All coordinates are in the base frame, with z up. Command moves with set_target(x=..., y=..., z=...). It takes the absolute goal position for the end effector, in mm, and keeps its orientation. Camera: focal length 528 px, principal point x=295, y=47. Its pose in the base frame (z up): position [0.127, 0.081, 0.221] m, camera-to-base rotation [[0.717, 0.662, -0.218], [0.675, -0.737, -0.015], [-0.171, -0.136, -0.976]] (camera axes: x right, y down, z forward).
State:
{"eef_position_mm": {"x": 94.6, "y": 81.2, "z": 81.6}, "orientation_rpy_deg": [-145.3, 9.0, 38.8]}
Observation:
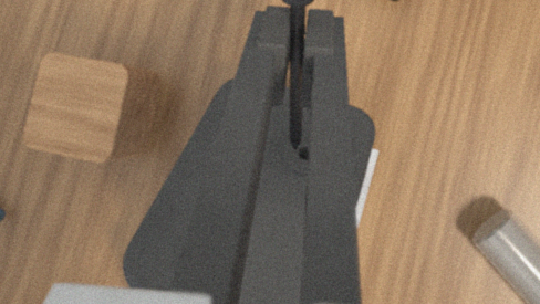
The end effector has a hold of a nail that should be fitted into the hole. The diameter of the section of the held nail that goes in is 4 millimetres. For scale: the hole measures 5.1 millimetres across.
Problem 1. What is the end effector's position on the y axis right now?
81.2
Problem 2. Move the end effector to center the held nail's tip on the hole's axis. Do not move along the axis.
set_target(x=96.8, y=83.9, z=80.5)
